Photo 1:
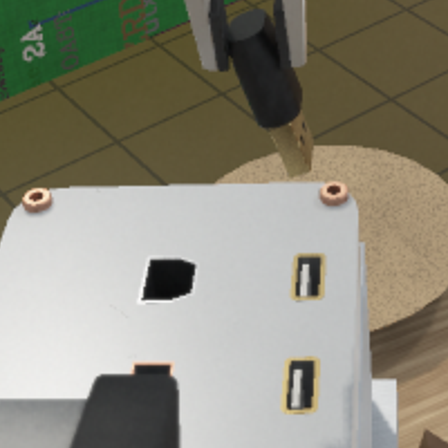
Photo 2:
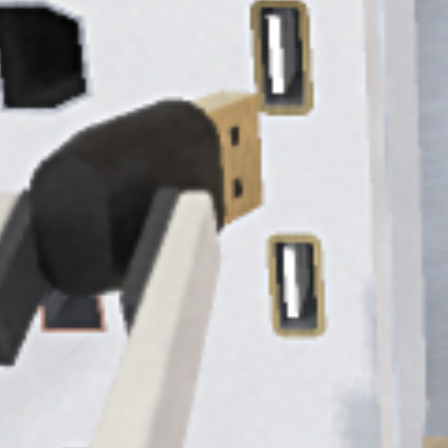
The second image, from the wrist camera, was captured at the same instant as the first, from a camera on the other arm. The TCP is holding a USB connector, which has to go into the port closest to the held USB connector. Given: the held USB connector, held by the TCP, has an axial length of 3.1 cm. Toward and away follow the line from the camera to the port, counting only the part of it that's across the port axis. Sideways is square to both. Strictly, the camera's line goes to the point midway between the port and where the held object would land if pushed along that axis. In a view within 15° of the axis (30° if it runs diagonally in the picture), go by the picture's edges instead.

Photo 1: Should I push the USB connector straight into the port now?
Not yet. Tilt the USB connector's tail end 16° right and 8° toward the camera, pivoting on its leading end. Shift the USB connector 1 mm left and 1 mm away from the camera. Then push it straight in.
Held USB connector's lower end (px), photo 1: (302, 159)
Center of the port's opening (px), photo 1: (308, 276)
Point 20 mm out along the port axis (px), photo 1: (302, 201)
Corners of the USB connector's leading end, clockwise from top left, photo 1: (293, 147), (314, 141), (311, 173), (289, 179)
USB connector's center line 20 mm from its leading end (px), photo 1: (267, 75)
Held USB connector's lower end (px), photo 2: (242, 148)
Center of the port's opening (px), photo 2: (282, 57)
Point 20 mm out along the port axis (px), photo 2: (254, 107)
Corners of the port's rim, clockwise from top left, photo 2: (258, 7), (299, 7), (305, 107), (265, 106)
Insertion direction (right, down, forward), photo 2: [-0.01, -0.38, 0.92]
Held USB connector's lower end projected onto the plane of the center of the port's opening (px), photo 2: (287, 64)
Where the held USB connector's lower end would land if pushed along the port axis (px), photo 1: (311, 279)
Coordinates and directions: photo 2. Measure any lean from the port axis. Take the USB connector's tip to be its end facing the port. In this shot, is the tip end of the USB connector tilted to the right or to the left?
It's tilted to the right.
